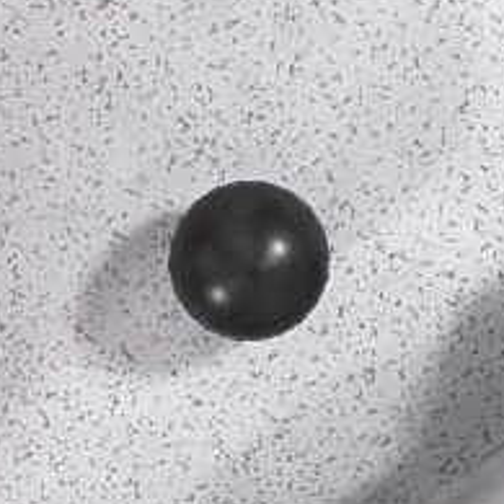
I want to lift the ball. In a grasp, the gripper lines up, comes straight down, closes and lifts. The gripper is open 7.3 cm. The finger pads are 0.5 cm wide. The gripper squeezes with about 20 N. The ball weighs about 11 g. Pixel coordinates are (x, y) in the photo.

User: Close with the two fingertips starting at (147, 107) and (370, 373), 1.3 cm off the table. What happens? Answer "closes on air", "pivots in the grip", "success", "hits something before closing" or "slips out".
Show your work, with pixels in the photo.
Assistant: Way in: clear.
The fingers overlap it by 2.0 cm from their tips.
Width at the pads: 3.2 cm
Once gripped, the pads press on it about 10° from head-on.
Weight: about 11 g
Center of mass: (249, 260), 0.4 cm horizontally from the middle of where it's gripped
The pads can hold that.
Answer: success
